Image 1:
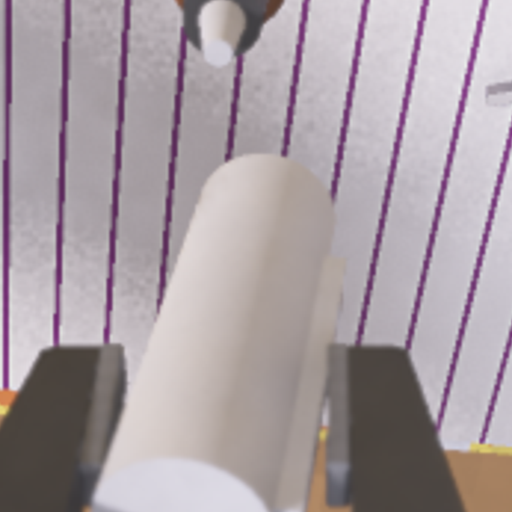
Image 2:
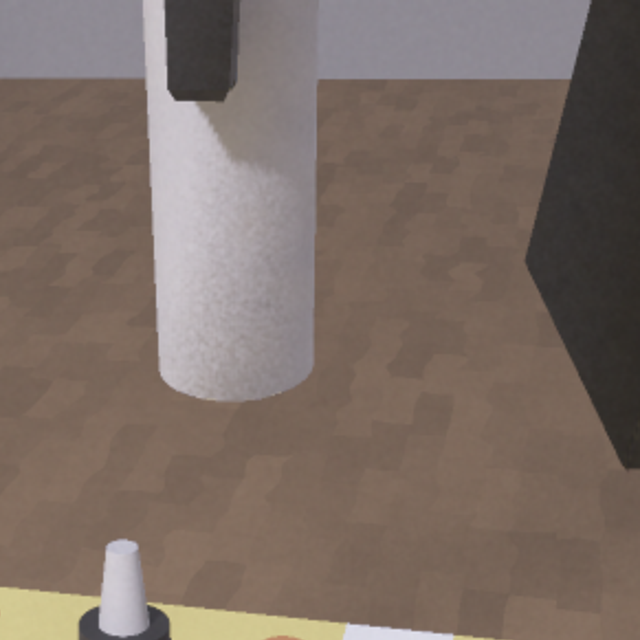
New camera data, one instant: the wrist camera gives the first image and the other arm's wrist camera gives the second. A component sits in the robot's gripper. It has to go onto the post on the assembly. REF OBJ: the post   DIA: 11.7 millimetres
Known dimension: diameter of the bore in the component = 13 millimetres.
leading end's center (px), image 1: (267, 214)
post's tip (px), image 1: (217, 53)
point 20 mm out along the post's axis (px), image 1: (207, 128)
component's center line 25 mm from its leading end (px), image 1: (235, 332)
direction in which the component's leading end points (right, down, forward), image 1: [0.10, -0.61, 0.79]
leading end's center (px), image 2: (235, 367)
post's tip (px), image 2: (122, 547)
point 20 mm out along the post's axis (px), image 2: (118, 378)
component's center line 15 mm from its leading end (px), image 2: (233, 235)
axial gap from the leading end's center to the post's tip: 19.1 mm
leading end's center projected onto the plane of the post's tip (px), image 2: (233, 526)
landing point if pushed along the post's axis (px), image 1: (272, 138)
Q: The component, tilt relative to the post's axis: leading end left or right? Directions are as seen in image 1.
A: right
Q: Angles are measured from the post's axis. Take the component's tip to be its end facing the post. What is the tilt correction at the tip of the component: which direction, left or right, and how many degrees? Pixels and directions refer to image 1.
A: Left, 6°
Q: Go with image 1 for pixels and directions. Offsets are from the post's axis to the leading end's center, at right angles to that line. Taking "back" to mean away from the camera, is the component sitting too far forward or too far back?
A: too far back
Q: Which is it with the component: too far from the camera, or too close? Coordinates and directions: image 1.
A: Too far from the camera, 10.9 mm.
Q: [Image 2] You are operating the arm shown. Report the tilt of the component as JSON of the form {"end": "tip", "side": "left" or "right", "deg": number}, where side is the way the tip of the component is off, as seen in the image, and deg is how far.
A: {"end": "tip", "side": "right", "deg": 2}
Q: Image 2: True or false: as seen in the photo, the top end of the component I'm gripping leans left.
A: True
